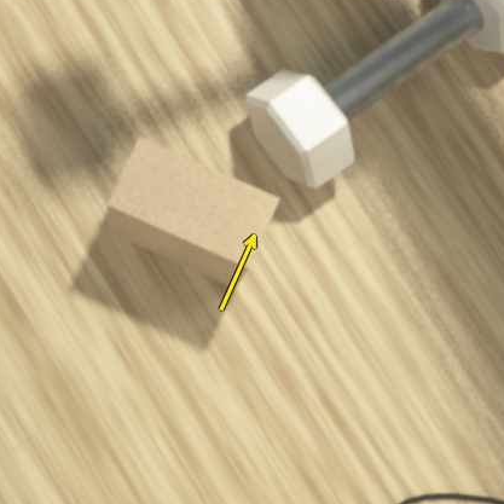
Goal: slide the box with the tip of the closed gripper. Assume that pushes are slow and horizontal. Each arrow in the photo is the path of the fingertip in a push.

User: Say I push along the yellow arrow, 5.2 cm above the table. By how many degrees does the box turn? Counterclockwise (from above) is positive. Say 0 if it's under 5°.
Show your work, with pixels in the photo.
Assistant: The push goes from (221, 309) to (253, 236).
In the photo, it goes mostly up.
The center of mass is at (189, 215). Projected to the push's height, it's at (192, 207).
The push's line passes right of the center of mass.
Pushing up, right of the center of mass, turns it counterclockwise.
Answer: 32
